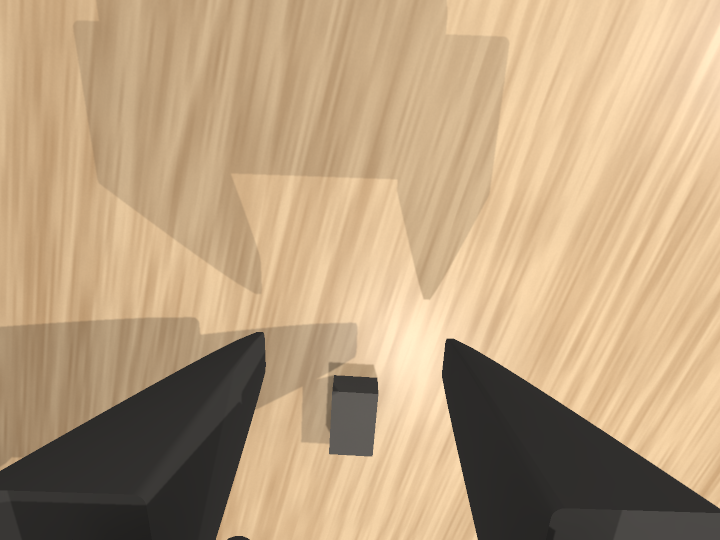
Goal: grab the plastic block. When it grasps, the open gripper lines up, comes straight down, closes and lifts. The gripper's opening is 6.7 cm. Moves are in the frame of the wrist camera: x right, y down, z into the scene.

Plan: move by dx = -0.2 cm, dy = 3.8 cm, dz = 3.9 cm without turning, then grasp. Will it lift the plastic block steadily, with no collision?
Yes.

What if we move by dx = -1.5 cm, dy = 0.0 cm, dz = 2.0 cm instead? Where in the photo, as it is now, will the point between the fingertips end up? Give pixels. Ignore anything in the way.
(320, 344)

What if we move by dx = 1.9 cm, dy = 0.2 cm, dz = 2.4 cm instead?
(399, 348)

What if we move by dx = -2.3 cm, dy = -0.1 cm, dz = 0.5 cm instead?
(295, 349)
